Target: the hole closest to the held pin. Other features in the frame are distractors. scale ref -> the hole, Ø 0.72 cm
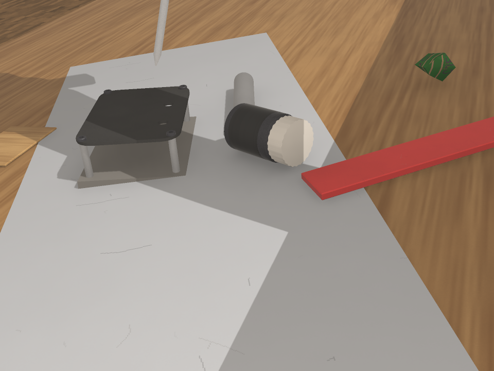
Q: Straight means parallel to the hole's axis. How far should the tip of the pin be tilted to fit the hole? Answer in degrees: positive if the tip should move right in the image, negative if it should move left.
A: +16°
